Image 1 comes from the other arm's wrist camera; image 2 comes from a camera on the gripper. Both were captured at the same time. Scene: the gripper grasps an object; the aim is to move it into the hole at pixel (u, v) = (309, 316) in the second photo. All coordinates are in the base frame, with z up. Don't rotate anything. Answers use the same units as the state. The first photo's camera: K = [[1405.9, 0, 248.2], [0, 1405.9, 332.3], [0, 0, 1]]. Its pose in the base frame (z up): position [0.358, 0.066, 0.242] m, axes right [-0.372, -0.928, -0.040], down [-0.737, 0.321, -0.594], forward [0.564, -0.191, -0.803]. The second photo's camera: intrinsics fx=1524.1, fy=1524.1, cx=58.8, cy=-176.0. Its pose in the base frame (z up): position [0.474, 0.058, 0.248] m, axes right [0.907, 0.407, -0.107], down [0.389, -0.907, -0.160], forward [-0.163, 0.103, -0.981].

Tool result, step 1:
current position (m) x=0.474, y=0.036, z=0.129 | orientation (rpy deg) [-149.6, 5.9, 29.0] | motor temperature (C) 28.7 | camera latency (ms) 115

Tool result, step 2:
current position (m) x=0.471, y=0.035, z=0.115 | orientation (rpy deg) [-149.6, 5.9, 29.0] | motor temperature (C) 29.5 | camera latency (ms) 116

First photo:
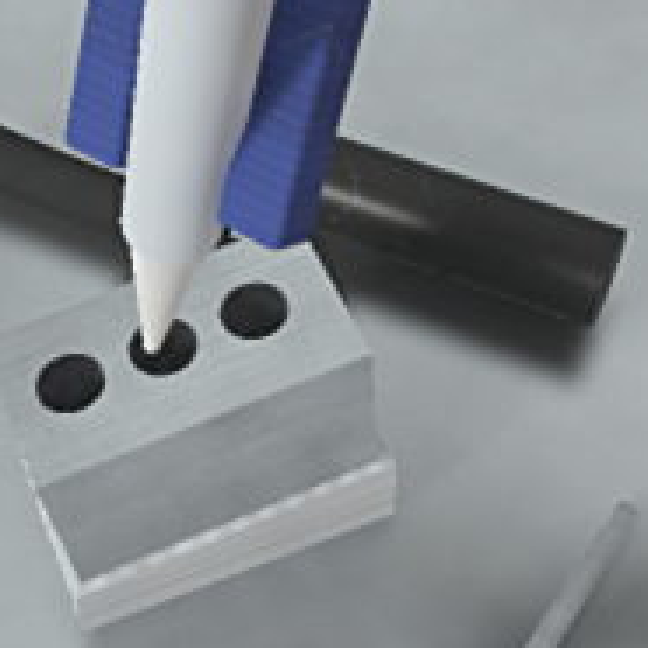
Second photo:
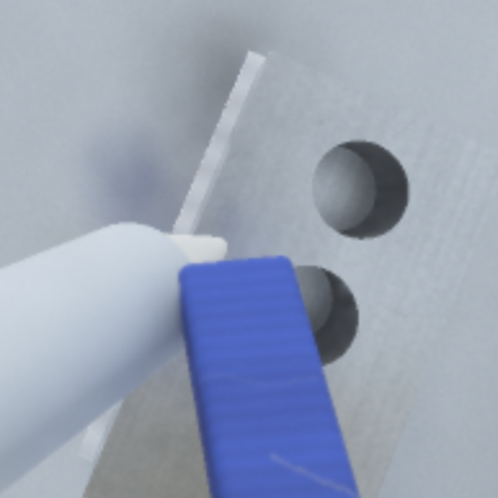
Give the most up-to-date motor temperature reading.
29.5 C
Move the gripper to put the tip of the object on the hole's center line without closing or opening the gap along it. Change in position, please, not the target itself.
x=0.014, y=-0.003, z=0.000
